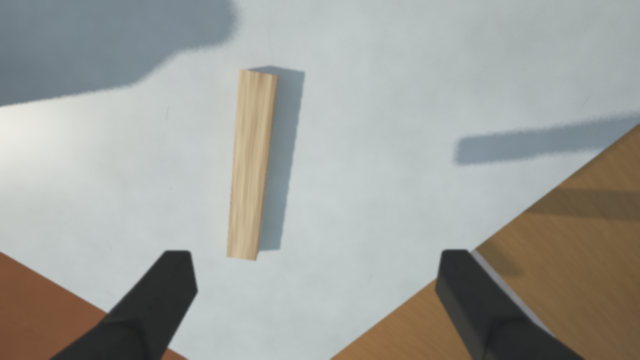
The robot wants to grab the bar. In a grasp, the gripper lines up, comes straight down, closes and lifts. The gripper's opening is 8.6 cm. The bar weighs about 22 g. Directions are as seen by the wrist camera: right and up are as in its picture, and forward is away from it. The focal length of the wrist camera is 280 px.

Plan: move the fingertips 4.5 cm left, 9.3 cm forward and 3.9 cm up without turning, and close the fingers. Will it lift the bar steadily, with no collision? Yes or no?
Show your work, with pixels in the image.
Open fingertips: [191, 171] and [316, 171]
Their height above the table: 0.5 cm
Way in: clear.
The fingers overlap it by 0.7 cm from their tips.
Width at the pads: 2.4 cm
Once gripped, the pads press on it head-on.
Weight: about 22 g
Center of mass: [250, 173], 0.2 cm horizontally from the middle of where it's gripped
The pads can hold that.
Answer: Yes
